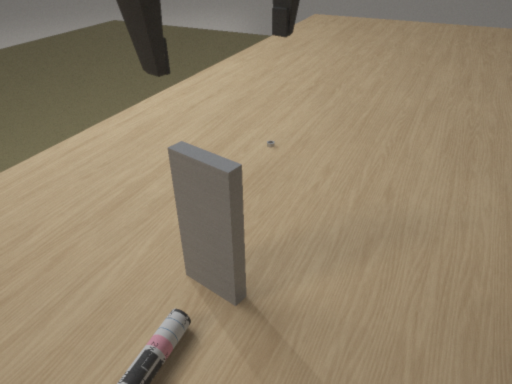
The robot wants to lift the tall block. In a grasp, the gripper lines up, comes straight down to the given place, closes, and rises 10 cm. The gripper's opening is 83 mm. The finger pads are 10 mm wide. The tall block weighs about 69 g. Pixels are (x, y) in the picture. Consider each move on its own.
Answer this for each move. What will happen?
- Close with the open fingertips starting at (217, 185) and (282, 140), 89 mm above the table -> A finger hits the tall block on the way in.
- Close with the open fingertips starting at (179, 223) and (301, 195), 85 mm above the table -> It slips out as the fingers close.
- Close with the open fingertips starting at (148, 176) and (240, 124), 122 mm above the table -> The fingers miss it, and close on air.
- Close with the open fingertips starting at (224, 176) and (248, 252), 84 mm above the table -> A finger catches its edge, and pushes it aside.
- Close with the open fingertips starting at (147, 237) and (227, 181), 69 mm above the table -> It's held firmly, and lifts cleanly.
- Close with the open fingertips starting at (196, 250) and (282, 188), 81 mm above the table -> It's held firmly, and lifts cleanly.
